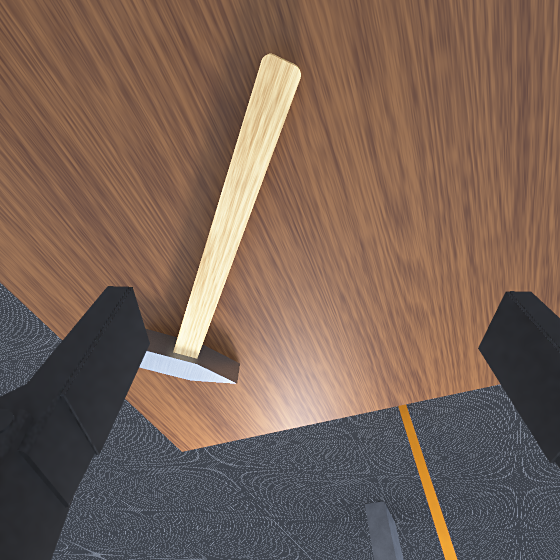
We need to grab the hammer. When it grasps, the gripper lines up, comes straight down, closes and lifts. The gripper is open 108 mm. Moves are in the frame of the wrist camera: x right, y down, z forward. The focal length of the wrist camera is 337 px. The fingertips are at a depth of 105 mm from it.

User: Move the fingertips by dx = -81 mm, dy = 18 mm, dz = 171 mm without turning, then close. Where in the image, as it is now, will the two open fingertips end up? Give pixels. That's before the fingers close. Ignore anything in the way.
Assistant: (128, 315) and (260, 317)

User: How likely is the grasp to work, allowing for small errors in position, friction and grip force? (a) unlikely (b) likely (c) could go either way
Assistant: b

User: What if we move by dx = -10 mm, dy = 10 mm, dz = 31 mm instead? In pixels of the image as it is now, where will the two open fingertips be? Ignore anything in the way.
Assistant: (148, 332) and (416, 336)

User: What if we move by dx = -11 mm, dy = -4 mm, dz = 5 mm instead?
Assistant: (115, 302) and (447, 306)
